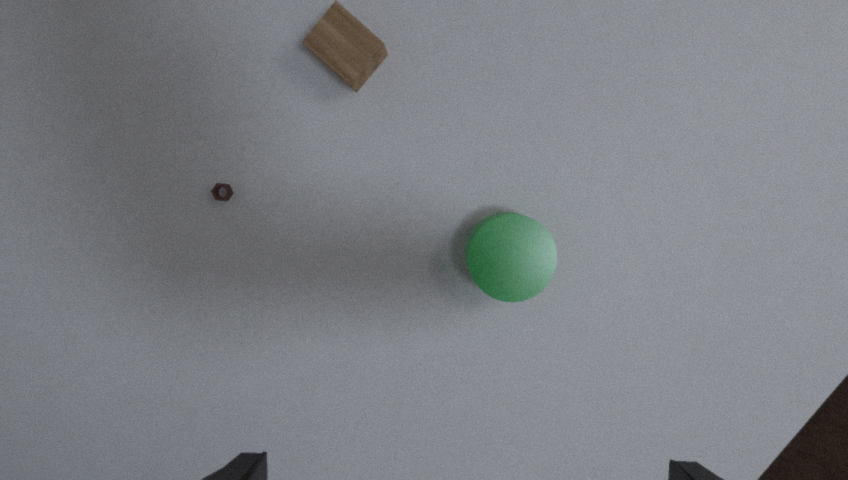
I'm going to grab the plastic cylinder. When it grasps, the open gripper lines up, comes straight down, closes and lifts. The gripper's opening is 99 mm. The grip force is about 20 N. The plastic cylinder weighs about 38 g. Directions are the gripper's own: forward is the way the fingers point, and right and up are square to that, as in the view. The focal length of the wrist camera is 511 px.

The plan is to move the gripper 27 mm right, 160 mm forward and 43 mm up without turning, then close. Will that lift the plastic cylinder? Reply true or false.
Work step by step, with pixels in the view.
Open fingertips: [407, 237] and [587, 239]
Their height above the table: 11 mm
Way in: clear.
The fingers overlap it by 14 mm from their tips.
Width at the pads: 44 mm
Once gripped, the pads press on it about 15° from head-on.
Weight: about 38 g
Center of mass: [508, 255], 9 mm horizontally from the middle of where it's gripped
The pads can hold that.
Answer: true
